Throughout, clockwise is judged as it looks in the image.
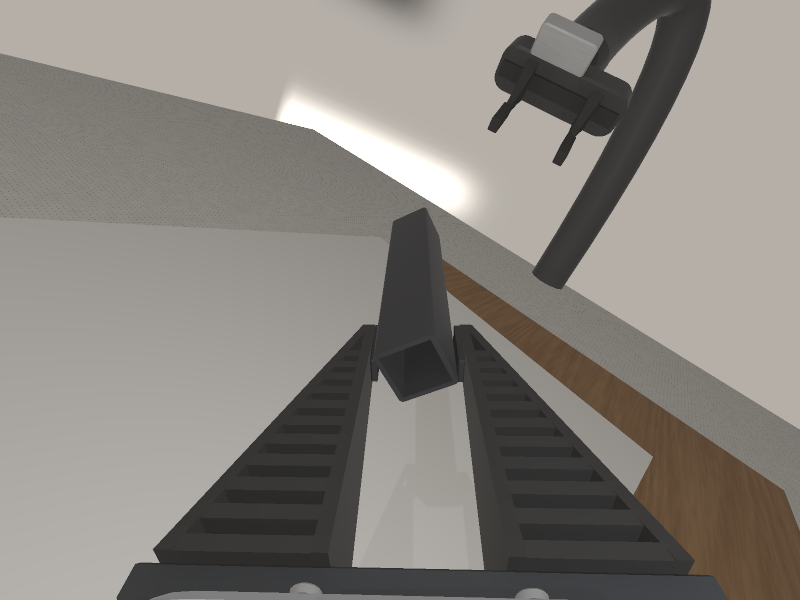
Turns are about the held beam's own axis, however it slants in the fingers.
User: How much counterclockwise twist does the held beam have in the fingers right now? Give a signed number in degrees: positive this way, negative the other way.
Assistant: +25
